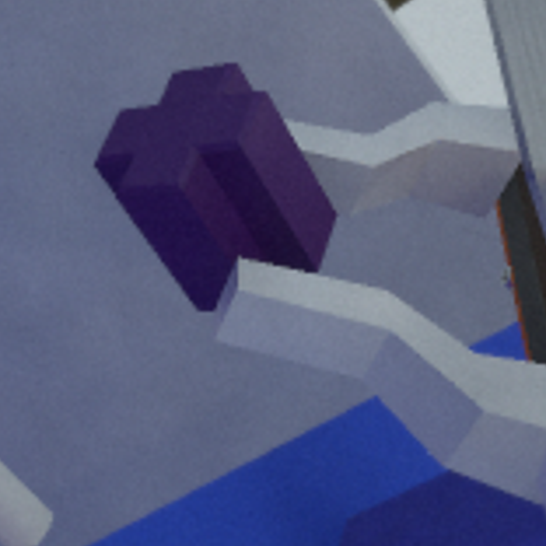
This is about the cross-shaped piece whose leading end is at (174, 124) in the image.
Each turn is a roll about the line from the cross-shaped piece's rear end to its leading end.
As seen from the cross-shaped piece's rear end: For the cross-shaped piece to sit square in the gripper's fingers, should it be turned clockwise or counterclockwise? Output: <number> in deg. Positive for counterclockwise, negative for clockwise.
-18

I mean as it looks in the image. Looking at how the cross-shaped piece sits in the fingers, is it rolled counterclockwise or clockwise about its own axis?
Clockwise

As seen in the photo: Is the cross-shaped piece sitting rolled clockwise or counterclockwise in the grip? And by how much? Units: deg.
Clockwise, 18°

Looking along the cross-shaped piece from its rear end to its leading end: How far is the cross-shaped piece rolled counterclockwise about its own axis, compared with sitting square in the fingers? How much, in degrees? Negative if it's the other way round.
18
